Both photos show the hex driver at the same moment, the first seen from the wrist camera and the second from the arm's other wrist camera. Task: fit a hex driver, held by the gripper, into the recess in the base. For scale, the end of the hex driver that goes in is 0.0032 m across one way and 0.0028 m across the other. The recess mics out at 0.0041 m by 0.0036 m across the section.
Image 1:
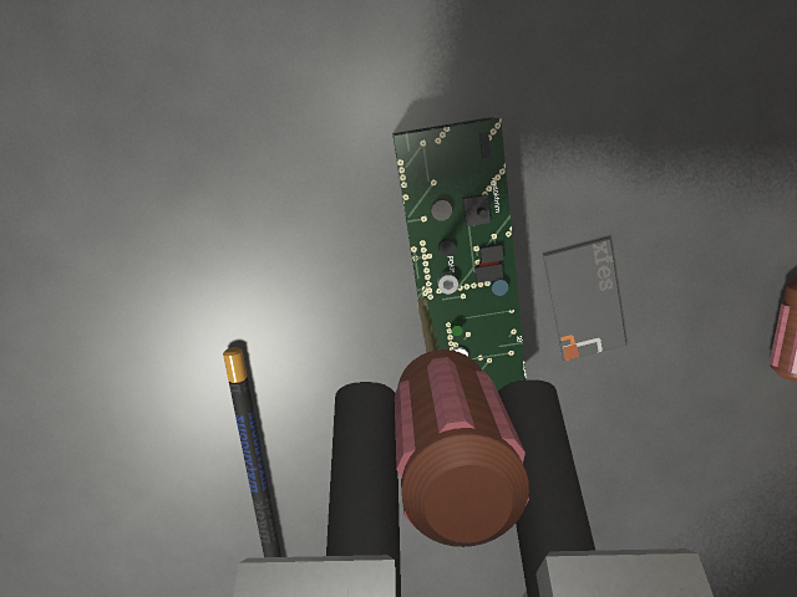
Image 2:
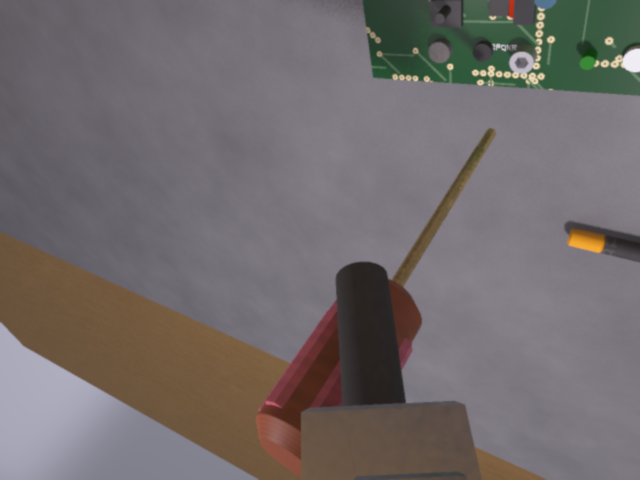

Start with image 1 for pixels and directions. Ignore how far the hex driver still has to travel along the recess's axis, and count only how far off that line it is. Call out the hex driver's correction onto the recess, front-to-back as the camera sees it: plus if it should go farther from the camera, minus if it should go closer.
+4.0 mm
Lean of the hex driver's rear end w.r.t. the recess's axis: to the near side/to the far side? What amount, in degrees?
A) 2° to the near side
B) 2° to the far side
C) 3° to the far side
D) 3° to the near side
D
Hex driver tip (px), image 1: (421, 302)
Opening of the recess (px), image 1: (448, 284)
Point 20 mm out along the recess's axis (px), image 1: (455, 302)
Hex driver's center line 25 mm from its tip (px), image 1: (427, 325)
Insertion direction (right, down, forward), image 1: [-0.03, -0.31, 0.95]
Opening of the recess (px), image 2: (521, 62)
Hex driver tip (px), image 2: (491, 132)
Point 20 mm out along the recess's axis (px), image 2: (503, 97)
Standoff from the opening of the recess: 21.9 mm
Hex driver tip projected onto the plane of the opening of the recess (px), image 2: (510, 93)
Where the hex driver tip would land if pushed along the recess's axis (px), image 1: (417, 282)
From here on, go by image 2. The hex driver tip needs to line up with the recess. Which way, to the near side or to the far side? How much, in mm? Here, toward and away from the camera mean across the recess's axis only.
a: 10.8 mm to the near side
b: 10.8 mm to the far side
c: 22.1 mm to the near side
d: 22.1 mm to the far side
a
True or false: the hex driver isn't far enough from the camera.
False
